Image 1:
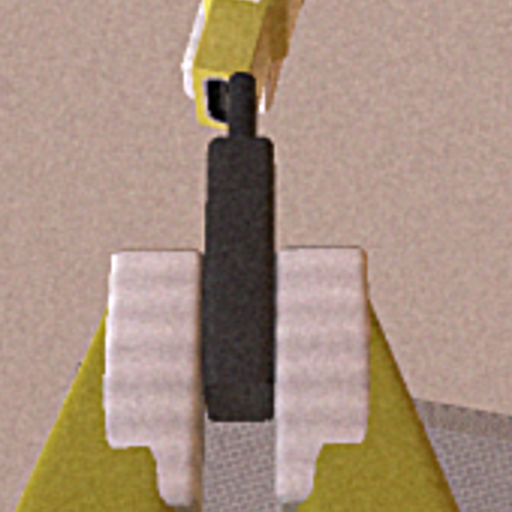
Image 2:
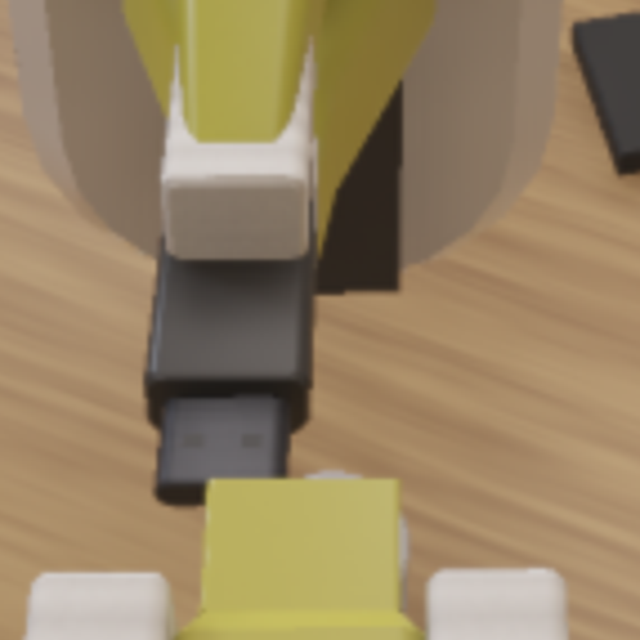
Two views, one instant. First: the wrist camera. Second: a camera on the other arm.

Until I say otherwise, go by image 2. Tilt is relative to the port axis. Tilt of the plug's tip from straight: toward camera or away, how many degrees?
Toward, 13.0°
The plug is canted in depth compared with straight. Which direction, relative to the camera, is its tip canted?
Toward the camera
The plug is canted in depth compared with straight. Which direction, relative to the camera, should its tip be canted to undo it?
Away from the camera
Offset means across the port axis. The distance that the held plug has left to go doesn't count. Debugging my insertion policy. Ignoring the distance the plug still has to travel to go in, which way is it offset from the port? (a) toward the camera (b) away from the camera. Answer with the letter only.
b
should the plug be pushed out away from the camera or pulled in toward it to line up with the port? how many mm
pulled in toward the camera, 2.9 mm
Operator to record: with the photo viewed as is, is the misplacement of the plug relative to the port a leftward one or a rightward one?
Leftward
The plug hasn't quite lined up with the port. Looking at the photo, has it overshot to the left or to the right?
It has overshot to the left.
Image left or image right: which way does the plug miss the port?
Image left
